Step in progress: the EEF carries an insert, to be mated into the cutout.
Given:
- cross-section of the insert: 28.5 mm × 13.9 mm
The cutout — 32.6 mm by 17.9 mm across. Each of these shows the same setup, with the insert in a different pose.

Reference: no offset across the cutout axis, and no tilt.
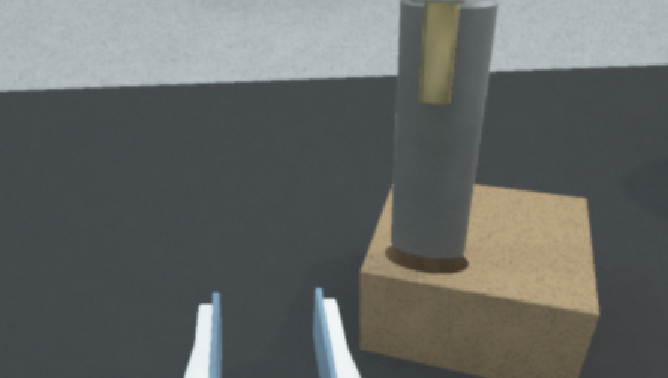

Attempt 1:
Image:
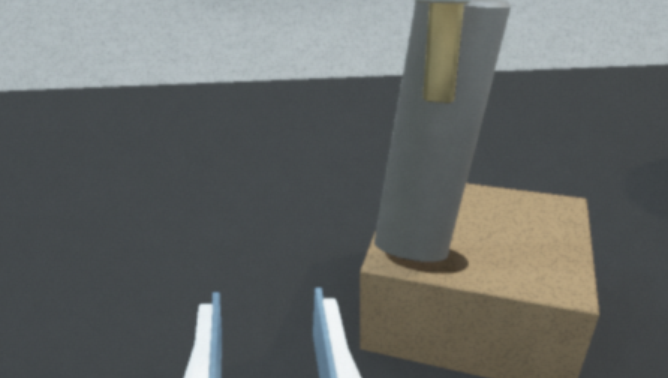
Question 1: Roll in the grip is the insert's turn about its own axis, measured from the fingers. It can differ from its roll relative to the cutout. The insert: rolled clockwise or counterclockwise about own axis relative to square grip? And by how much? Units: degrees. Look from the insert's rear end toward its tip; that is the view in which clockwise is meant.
counterclockwise, 7°
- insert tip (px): [410, 251]
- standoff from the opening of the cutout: 4 mm

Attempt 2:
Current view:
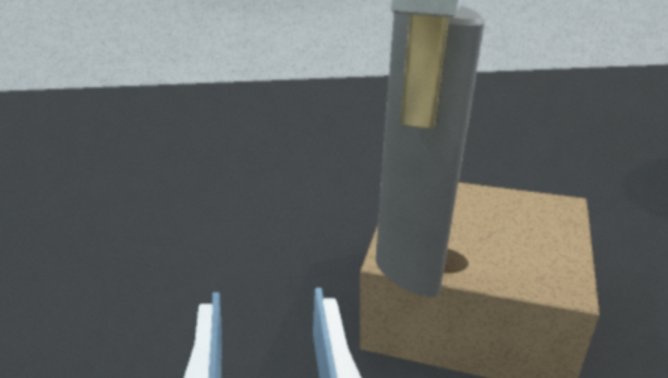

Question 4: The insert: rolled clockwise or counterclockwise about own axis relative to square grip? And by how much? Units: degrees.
clockwise, 32°
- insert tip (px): [406, 276]
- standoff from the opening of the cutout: 8 mm

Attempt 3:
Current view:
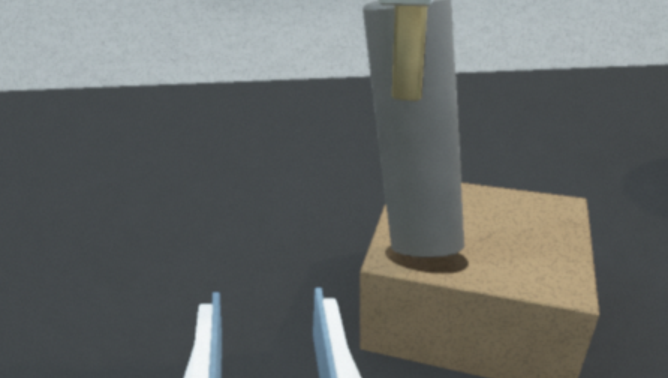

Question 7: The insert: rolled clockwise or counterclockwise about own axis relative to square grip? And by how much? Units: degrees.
counterclockwise, 4°
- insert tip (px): [427, 249]
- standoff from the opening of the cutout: 3 mm

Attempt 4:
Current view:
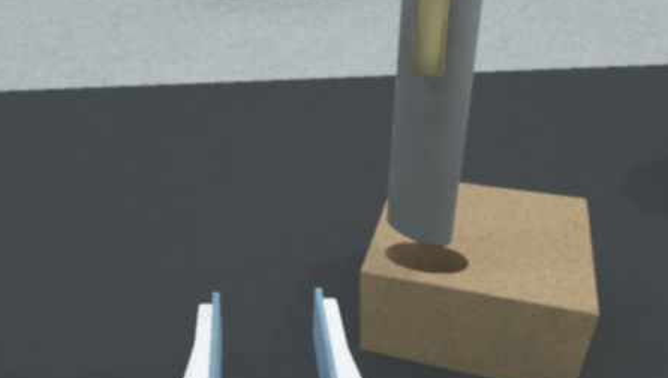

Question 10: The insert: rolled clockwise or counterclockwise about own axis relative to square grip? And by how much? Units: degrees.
clockwise, 27°
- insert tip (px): [417, 232]
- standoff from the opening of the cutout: 12 mm

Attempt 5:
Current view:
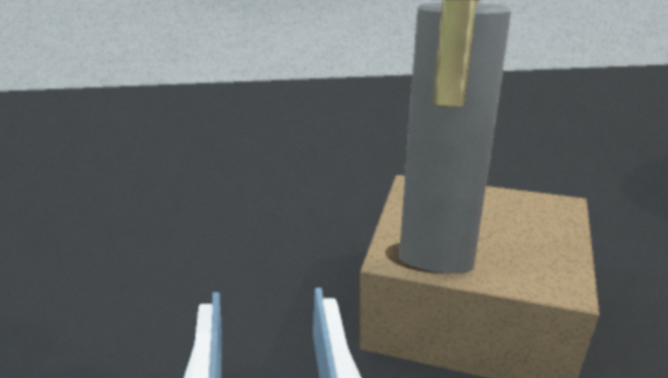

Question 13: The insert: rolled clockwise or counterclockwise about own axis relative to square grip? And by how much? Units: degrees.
0°
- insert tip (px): [435, 264]
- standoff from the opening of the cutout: 1 mm

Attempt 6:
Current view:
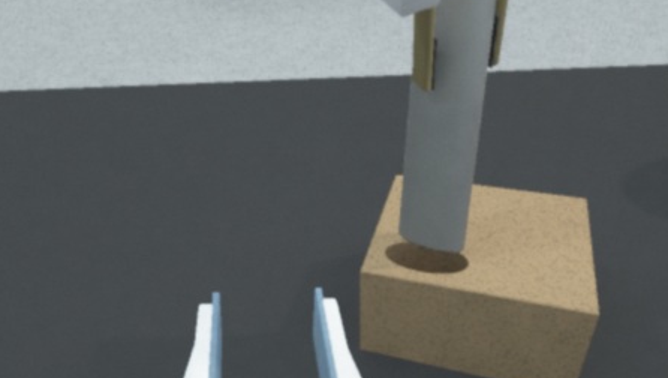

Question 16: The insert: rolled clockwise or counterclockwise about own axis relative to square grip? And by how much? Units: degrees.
counterclockwise, 31°
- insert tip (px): [429, 242]
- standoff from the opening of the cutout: 2 mm

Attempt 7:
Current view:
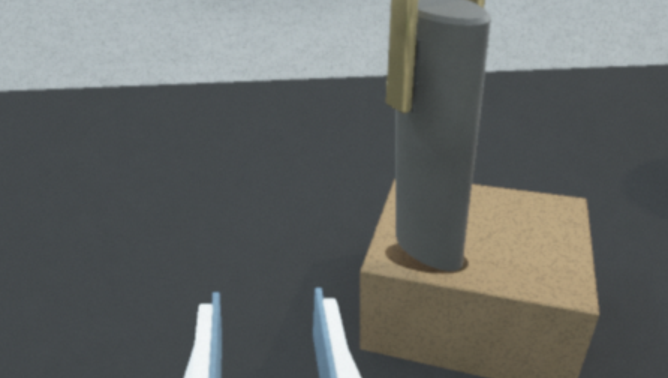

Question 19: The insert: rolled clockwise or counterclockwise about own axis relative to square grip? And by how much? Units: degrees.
counterclockwise, 18°
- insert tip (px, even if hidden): [428, 251]
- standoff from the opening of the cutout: 10 mm
